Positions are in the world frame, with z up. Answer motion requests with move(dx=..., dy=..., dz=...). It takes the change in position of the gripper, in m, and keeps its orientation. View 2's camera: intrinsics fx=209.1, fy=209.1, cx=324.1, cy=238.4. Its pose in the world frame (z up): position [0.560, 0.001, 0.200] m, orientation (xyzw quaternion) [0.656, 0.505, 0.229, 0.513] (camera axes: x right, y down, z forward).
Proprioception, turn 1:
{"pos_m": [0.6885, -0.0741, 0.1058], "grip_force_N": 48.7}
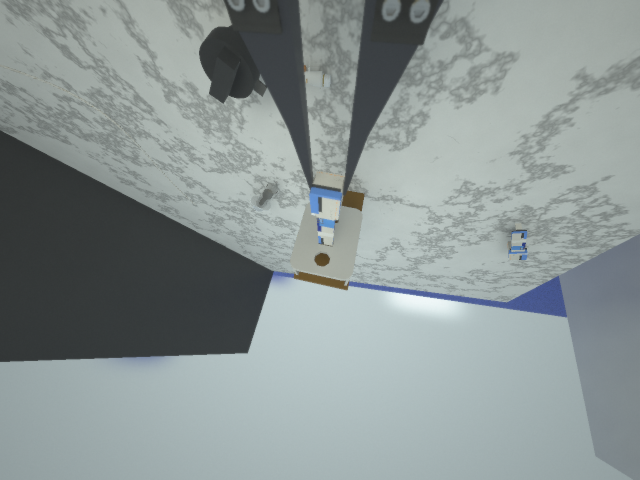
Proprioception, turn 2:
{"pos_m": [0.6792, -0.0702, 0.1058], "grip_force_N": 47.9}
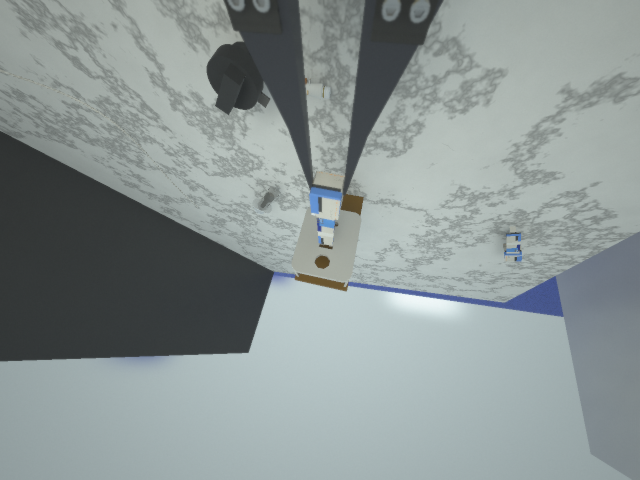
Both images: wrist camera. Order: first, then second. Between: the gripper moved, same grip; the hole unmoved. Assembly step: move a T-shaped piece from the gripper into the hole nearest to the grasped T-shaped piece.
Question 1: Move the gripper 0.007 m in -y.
move(dx=0.0000, dy=-0.0070, dz=0.0000)
